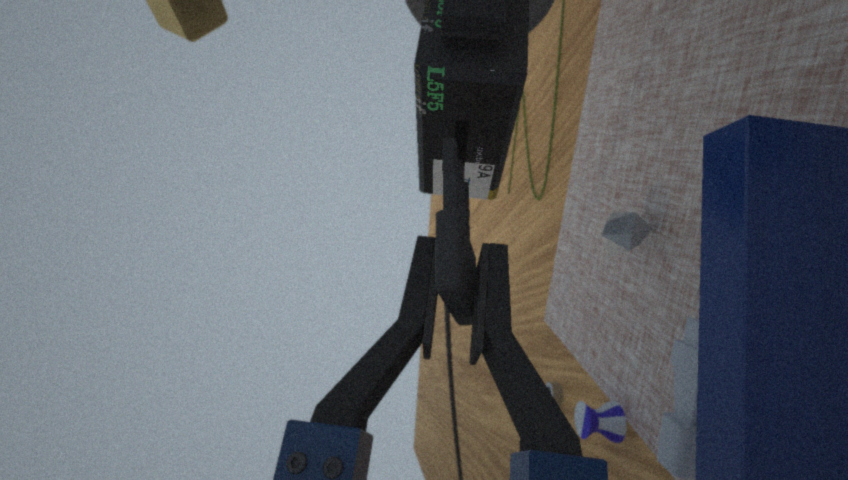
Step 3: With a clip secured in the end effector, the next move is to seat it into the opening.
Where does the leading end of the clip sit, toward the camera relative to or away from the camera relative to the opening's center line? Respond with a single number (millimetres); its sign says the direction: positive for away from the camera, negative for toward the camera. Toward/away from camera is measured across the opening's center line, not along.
-2.7
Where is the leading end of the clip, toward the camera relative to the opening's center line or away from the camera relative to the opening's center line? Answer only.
toward
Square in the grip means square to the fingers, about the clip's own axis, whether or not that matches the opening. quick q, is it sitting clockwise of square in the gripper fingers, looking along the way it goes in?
no
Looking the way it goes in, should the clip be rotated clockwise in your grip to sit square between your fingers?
Yes
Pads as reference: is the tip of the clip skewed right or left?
left
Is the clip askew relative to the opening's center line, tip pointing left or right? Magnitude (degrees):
5.7° left
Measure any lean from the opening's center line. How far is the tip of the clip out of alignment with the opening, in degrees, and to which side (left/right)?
5.7 degrees, left
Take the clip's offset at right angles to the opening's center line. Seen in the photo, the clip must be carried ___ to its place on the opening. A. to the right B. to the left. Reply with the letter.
A
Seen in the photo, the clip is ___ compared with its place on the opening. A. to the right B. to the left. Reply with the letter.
B
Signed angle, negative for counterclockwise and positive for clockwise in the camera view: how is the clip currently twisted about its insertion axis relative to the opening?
-13.1°
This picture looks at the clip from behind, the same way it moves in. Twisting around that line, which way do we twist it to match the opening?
Clockwise.
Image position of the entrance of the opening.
(460, 150)
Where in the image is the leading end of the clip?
(456, 164)
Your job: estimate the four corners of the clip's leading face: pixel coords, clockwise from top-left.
(442, 138), (455, 137), (468, 185), (457, 187)
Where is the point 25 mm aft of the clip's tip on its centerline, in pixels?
(457, 229)
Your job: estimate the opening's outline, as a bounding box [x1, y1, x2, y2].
[451, 119, 469, 176]
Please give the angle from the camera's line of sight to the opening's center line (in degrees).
51.7
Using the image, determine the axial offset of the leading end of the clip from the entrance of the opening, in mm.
7.9
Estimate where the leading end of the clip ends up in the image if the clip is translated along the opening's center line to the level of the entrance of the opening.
(458, 145)
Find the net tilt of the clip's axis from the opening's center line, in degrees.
5.7
